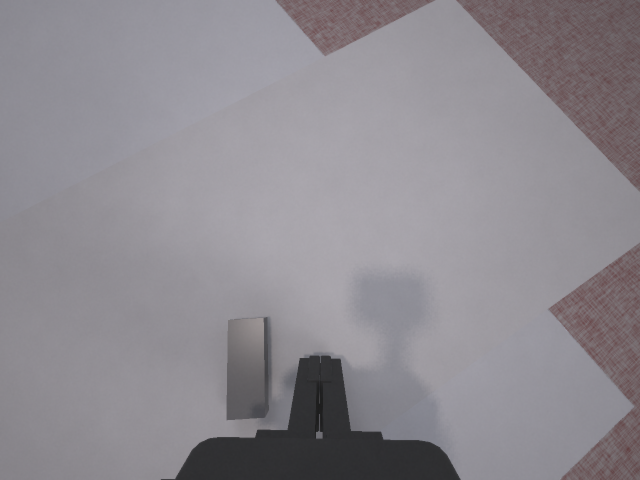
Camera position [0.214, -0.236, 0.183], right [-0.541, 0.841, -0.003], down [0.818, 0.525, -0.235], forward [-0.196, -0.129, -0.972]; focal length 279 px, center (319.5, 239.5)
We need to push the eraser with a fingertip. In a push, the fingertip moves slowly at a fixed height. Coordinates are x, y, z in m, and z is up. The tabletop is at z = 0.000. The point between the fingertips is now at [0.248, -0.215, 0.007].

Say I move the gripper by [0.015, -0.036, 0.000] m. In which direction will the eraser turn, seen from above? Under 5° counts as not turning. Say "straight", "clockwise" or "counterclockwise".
straight
